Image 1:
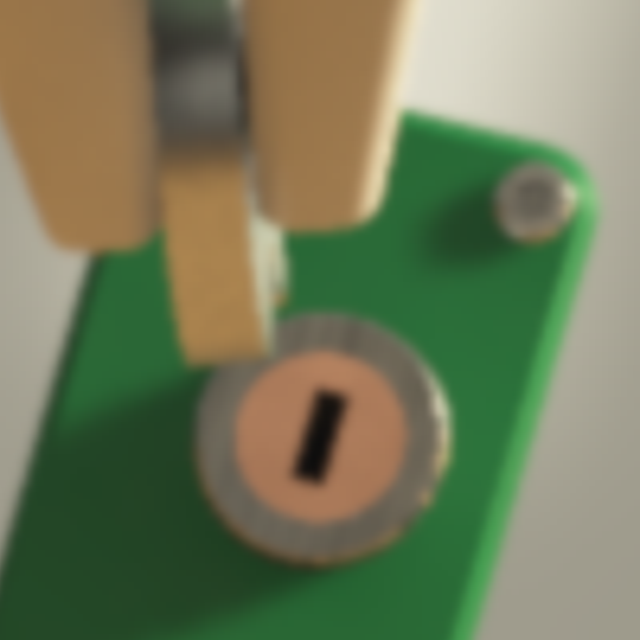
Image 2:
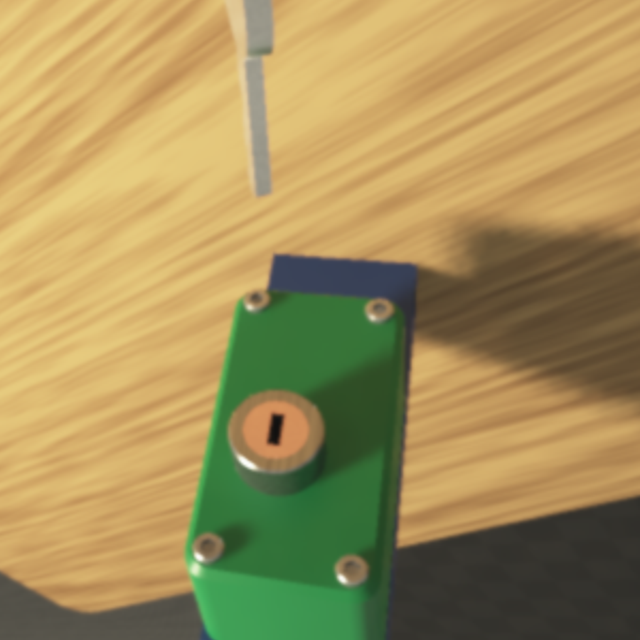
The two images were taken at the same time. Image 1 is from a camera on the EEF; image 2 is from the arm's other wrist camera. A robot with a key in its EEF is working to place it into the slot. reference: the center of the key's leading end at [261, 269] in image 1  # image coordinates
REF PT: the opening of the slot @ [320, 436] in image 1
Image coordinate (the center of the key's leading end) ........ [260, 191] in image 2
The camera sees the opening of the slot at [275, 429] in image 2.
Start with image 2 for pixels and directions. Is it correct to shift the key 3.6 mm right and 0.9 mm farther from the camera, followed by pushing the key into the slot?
No. That move goes the wrong way. Swing the key's tail end 2° left, pivoting on its tip. Roll it 21° clockwise, as seen from its tail end. Shift the key 3.6 mm left and 0.9 mm farther from the camera. Then push it straight in.
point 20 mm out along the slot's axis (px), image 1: [320, 404]
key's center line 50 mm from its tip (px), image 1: [199, 85]
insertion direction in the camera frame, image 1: [0.16, 0.01, 0.99]
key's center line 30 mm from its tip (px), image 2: [248, 48]
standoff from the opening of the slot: 73.8 mm
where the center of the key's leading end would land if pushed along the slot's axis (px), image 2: [293, 431]
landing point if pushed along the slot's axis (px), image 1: [274, 425]
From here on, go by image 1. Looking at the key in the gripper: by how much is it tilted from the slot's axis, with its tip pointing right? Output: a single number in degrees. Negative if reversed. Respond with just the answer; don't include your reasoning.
+2
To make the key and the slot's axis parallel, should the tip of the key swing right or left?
left
